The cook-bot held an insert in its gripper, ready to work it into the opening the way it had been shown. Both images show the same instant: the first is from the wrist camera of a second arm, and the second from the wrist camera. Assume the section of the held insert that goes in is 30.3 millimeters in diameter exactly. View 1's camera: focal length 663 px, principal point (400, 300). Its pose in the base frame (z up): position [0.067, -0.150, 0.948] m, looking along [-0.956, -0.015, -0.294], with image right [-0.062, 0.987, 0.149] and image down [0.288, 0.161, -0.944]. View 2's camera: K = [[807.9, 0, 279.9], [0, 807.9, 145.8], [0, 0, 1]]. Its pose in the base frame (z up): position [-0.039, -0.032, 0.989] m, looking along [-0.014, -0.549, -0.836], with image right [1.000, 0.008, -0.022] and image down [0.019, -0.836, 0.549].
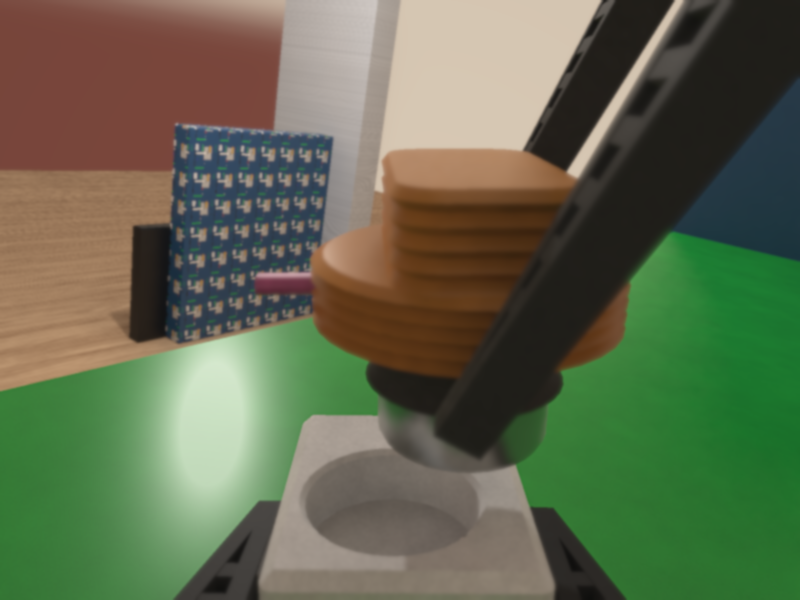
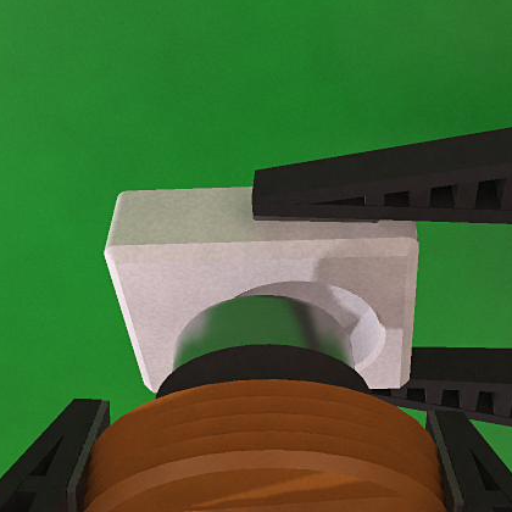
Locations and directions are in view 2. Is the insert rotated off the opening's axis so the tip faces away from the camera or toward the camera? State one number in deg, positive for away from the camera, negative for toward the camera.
0
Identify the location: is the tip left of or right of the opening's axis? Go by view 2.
Left
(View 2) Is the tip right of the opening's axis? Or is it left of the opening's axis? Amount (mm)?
6 mm left
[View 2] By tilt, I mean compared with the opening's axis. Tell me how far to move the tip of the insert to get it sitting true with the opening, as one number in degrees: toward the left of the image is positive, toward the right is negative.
-2°
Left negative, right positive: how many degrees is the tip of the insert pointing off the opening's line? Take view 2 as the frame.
-2°
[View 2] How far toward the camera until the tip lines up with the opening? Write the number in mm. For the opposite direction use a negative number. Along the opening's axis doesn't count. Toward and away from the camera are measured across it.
-12
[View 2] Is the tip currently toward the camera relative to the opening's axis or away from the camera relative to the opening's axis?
Toward
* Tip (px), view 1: (460, 427)
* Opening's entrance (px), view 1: (392, 495)
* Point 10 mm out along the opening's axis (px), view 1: (393, 445)
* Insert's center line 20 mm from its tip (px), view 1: (465, 325)
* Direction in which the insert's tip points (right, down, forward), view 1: [-0.01, 0.94, 0.33]
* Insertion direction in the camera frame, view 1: [-0.02, 0.96, 0.29]
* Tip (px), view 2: (263, 347)
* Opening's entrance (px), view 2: (298, 337)
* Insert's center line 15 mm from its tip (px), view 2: (263, 428)
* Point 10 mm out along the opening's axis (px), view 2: (298, 383)
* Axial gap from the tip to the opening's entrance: 11 mm
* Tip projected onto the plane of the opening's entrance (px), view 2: (265, 297)
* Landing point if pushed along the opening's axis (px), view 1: (458, 479)
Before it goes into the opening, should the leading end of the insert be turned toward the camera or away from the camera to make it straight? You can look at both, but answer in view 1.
toward
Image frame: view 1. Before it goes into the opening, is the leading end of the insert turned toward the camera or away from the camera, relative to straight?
away
